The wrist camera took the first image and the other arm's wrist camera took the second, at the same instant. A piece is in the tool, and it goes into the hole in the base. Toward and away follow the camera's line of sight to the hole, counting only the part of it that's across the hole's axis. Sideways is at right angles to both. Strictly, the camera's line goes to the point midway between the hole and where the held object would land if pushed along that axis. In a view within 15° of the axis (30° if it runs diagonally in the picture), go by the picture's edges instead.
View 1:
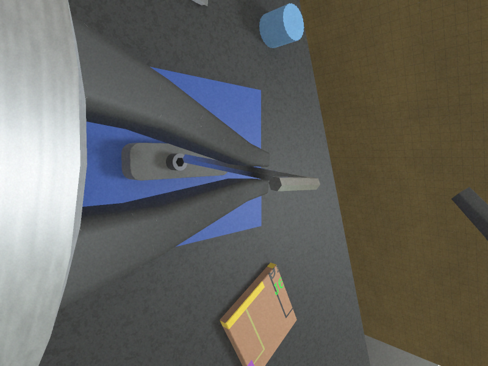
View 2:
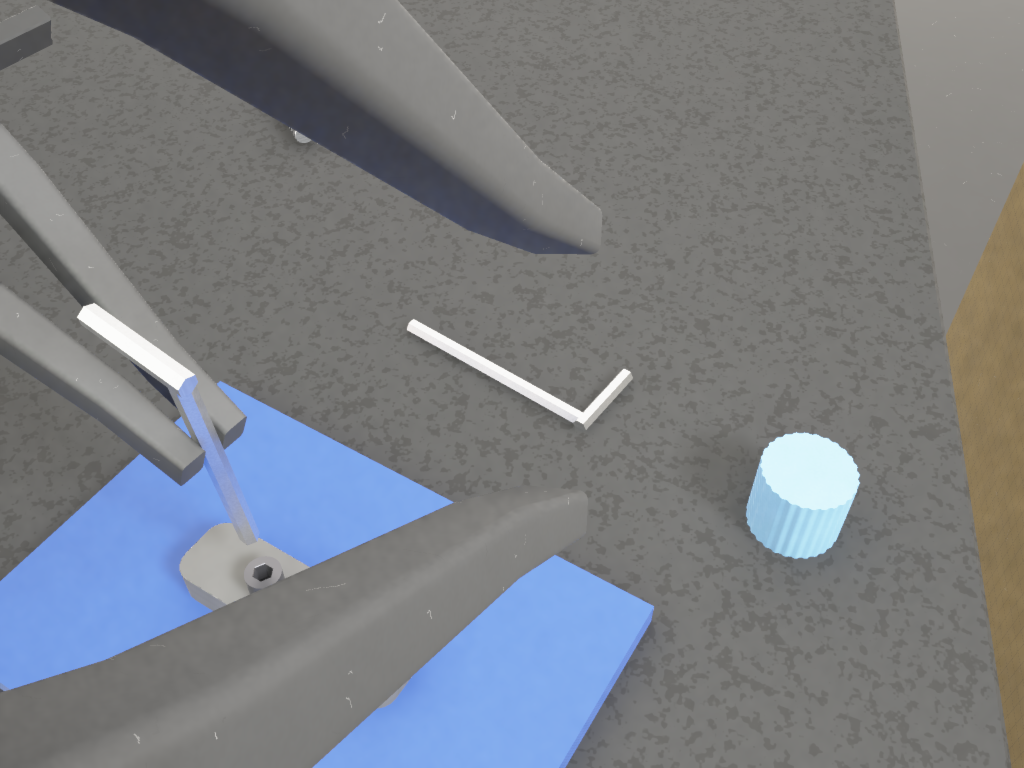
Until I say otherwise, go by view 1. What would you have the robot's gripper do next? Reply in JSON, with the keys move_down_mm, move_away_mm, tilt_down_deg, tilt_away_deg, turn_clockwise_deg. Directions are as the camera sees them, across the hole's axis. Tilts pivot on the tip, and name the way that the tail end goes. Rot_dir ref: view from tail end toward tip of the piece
{"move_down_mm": 2.1, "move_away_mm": 3.8, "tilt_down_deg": -7, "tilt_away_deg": -6, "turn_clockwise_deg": -4}
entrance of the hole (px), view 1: [180, 162]
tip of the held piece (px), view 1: [186, 158]
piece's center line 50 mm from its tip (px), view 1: [255, 172]
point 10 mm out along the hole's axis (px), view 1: [189, 162]
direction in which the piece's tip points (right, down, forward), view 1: [-0.77, -0.16, 0.61]
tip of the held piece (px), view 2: [250, 536]
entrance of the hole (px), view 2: [262, 572]
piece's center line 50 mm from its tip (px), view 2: [209, 447]
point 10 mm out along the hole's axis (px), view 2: [256, 552]
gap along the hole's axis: 11.8 mm
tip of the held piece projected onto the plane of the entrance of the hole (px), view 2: [257, 560]
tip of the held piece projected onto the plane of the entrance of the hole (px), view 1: [174, 158]
